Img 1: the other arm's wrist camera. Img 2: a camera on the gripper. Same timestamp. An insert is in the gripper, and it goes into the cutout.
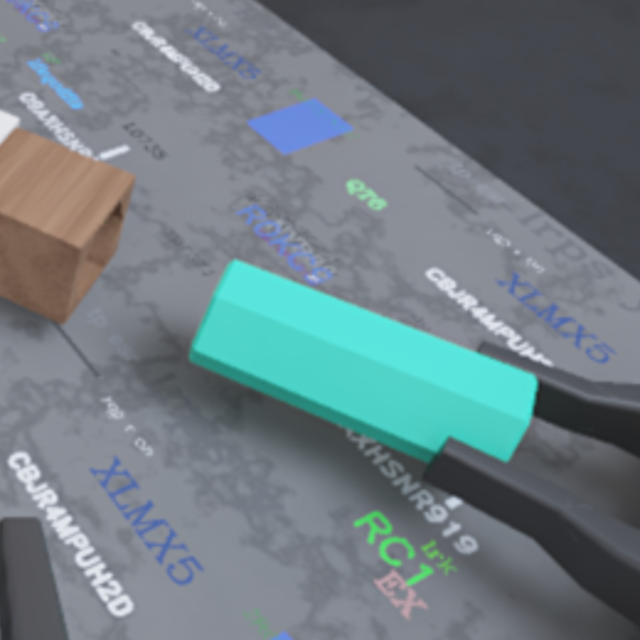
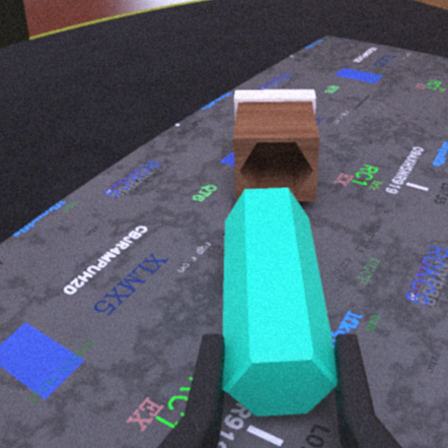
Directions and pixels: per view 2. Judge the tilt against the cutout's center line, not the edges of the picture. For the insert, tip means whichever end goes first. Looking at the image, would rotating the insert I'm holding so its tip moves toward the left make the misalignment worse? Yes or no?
Yes
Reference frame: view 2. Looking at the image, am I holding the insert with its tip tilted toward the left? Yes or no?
Yes
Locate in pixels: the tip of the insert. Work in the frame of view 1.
[208, 310]
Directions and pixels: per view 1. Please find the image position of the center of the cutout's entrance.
[99, 251]
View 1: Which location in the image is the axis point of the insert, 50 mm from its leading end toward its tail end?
[386, 382]
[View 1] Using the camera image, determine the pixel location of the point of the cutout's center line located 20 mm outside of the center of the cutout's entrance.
[161, 278]
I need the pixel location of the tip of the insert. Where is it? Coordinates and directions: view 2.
[266, 217]
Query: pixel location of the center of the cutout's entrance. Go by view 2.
[276, 170]
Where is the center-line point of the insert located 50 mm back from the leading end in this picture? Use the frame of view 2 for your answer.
[274, 309]
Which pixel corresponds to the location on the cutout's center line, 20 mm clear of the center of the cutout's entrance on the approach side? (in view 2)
[277, 195]
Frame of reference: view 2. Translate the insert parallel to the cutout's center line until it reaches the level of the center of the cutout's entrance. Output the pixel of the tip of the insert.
[266, 170]
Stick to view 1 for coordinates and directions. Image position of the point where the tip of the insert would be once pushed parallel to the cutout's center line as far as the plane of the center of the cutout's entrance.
[93, 258]
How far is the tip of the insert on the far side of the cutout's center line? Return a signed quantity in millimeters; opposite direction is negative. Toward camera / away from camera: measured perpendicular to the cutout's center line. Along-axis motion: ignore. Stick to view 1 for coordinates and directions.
-3.2
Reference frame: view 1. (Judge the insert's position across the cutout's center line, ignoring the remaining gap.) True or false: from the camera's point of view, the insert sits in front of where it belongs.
True
